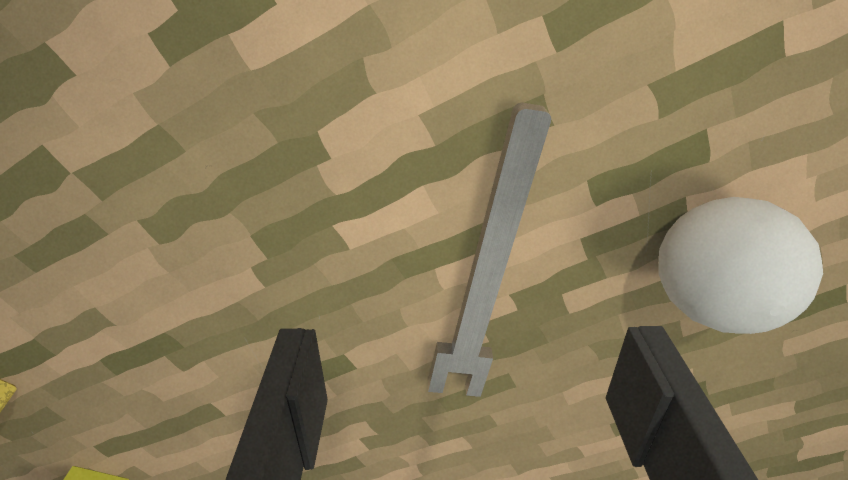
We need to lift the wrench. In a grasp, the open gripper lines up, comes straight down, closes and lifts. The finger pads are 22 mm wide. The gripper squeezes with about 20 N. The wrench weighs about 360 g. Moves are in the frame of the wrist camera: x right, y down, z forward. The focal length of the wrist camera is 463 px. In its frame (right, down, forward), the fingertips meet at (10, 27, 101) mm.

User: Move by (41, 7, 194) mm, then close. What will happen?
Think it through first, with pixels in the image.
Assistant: Open fingertips: (452, 293) and (553, 292)
Their height above the table: 6 mm
Way in: clear.
The fingers overlap it by 4 mm from their tips.
Width at the pads: 19 mm
Once gripped, the pads press on it head-on.
Weight: about 360 g
Center of mass: (482, 288), 3 mm horizontally from the middle of where it's gripped
The pads can hold that.
Answer: It's held firmly, and lifts cleanly.
